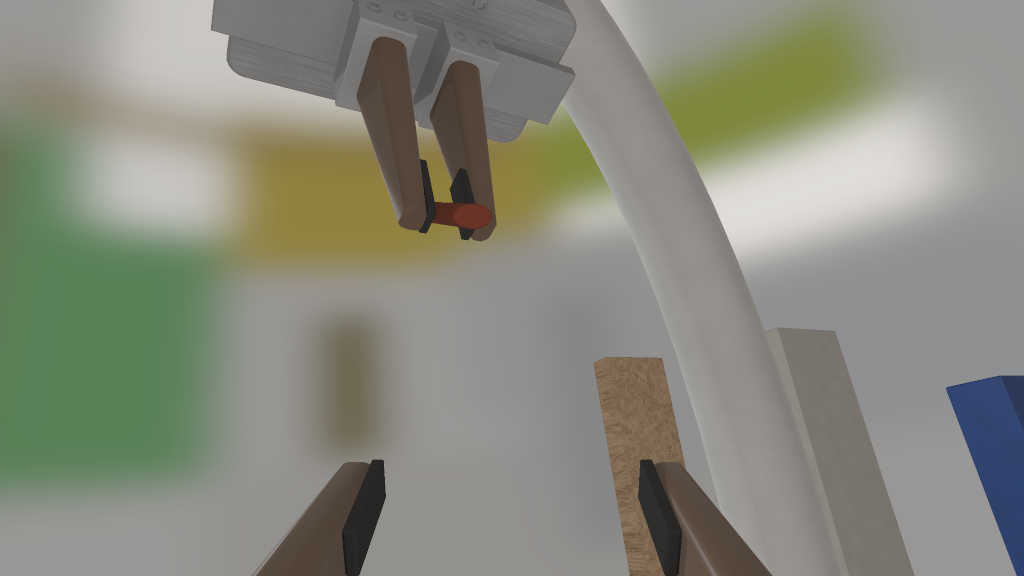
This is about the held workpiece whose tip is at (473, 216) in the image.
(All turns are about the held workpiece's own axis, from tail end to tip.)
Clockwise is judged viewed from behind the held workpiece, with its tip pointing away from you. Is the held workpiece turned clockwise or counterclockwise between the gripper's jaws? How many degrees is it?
9° clockwise
